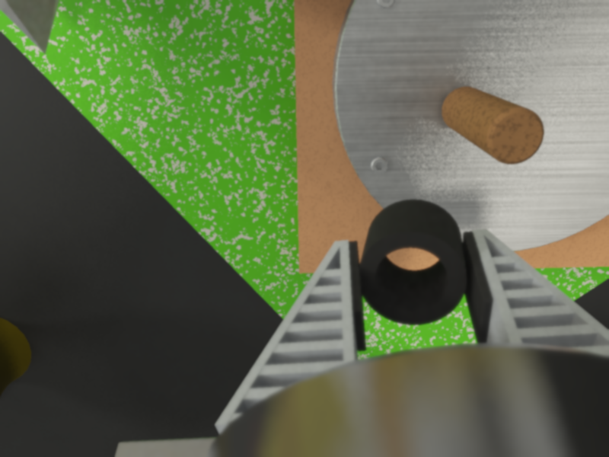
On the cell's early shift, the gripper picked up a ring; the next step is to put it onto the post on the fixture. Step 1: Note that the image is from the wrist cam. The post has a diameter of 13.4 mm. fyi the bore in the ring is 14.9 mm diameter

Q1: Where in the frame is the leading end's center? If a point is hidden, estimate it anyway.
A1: (413, 242)

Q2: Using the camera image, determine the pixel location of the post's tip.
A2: (516, 137)

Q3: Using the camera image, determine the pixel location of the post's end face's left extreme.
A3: (492, 137)

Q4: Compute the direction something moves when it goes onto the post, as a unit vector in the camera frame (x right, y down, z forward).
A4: [-0.02, -0.37, 0.93]

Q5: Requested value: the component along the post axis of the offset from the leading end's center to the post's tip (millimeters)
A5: 4.8 mm

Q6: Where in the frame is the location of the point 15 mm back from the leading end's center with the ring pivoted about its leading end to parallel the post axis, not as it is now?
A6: (428, 269)

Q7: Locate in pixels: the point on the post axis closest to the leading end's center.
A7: (525, 141)

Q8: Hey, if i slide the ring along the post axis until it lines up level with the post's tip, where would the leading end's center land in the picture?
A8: (409, 234)

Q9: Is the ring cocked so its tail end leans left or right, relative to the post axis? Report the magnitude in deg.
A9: left, 13 deg

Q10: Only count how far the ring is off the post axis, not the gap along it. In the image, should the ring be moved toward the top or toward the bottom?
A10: Top

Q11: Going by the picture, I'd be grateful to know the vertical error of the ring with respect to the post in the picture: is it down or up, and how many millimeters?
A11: Down, 24.0 mm

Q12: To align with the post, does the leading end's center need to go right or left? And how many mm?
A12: right, 23.2 mm

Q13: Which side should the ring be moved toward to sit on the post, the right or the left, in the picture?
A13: right

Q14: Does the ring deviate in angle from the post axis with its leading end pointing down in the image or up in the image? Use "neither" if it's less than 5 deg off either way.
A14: neither

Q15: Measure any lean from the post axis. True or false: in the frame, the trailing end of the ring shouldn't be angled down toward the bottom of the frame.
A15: True
